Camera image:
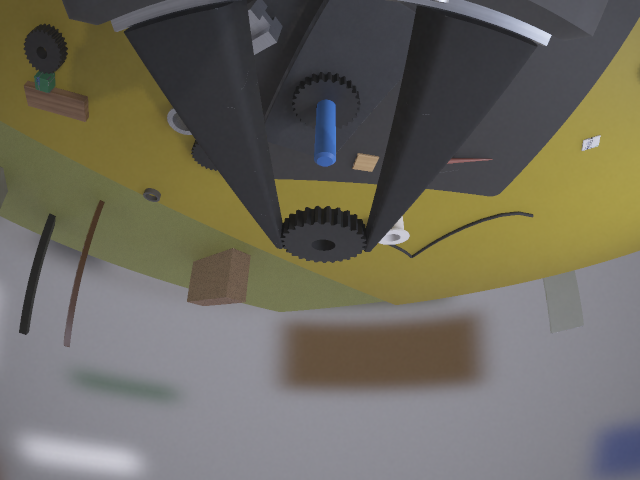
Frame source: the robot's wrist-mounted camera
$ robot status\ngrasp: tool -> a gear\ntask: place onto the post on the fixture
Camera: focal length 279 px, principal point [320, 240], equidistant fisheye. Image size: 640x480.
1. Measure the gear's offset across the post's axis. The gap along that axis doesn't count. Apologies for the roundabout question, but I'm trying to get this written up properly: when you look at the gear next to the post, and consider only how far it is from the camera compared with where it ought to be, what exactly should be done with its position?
Move it closer to the camera
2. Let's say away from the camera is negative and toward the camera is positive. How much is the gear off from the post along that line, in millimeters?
-14.8 mm
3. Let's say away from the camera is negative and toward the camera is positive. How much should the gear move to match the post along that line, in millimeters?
+14.8 mm
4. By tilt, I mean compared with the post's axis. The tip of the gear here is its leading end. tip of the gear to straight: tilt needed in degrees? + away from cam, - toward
-4.9°
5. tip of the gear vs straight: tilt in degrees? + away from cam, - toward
+4.9°
